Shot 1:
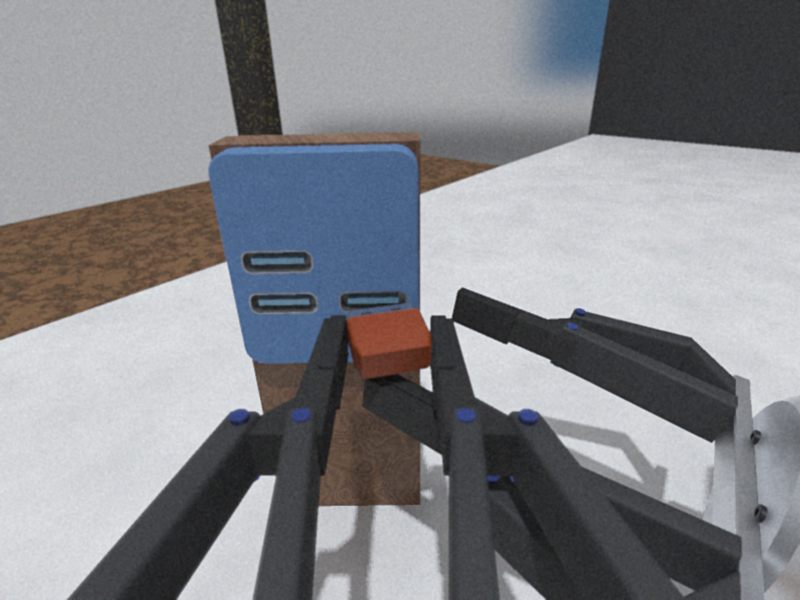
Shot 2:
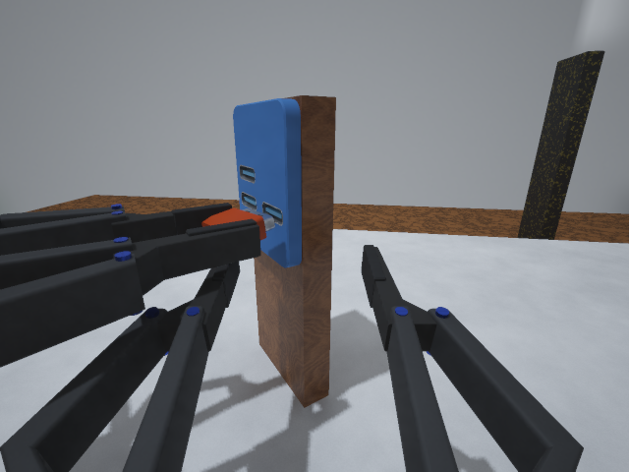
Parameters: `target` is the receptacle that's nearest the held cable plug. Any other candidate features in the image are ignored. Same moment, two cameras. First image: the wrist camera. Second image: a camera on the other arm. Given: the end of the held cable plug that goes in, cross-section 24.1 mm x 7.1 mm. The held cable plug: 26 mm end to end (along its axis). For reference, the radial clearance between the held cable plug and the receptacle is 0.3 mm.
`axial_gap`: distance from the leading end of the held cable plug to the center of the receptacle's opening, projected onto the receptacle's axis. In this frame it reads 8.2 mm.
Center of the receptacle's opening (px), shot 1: (373, 301)
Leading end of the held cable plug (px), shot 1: (379, 314)
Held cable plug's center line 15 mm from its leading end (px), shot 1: (389, 340)
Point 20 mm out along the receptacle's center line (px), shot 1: (370, 329)
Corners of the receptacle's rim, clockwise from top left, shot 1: (339, 293), (405, 292), (405, 310), (341, 311)
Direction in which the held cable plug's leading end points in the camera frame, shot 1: [-0.24, -0.57, 0.79]
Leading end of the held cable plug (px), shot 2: (259, 218)
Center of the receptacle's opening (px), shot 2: (272, 213)
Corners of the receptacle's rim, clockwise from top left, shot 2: (262, 201), (282, 211), (282, 225), (263, 215)
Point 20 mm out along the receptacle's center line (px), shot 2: (236, 218)
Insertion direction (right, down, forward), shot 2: [0.85, -0.17, 0.49]
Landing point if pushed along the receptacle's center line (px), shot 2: (274, 215)
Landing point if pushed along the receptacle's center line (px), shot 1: (380, 303)
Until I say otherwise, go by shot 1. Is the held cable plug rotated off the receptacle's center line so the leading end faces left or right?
Left
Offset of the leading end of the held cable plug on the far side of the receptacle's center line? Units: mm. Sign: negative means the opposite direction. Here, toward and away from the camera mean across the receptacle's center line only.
0.4
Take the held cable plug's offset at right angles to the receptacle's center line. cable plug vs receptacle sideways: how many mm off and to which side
2.9 mm, right
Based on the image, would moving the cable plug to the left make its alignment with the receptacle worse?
No
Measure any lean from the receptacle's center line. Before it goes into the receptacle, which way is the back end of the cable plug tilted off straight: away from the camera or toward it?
The back end is tilted 6° away from the camera.
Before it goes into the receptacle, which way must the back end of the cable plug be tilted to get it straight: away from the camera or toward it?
The back end must be tilted 6° toward the camera.
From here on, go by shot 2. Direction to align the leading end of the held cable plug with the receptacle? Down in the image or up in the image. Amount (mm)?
1.5 mm up
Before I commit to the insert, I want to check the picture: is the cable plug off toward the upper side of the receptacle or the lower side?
It's off toward the lower side in the picture.
